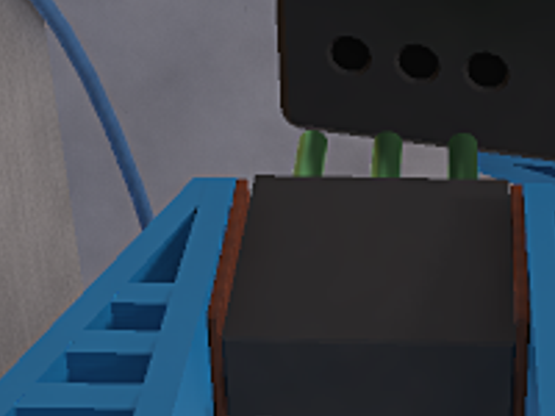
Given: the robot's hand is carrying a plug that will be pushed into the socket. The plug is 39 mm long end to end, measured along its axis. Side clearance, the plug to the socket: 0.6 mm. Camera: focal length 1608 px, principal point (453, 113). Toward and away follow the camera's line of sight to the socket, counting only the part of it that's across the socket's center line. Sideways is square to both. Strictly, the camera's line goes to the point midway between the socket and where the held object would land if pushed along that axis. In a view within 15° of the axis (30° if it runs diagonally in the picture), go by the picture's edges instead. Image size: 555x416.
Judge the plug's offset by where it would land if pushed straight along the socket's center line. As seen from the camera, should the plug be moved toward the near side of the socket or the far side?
near

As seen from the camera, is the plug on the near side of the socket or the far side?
far

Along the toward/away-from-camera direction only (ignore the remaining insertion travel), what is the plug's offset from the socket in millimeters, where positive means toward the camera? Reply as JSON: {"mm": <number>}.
{"mm": -2}

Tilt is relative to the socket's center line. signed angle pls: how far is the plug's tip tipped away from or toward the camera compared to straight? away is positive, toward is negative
+5.5°

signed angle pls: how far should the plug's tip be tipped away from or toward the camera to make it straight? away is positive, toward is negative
-5.5°

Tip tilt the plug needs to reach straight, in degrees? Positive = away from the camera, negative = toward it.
-5.5°

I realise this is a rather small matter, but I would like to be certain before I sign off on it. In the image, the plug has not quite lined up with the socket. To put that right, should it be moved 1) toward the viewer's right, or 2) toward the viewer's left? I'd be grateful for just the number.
2

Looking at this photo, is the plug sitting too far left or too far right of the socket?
It's sitting too far right.

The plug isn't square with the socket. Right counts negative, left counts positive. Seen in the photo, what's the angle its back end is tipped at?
-10.4°

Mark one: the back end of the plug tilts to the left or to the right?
right
